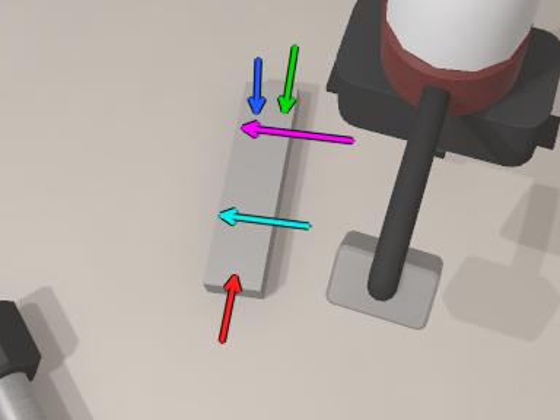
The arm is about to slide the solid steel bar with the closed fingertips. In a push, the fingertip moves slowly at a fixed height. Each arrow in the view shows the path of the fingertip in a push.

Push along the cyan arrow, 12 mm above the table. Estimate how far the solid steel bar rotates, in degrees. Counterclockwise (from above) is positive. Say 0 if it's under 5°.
-33
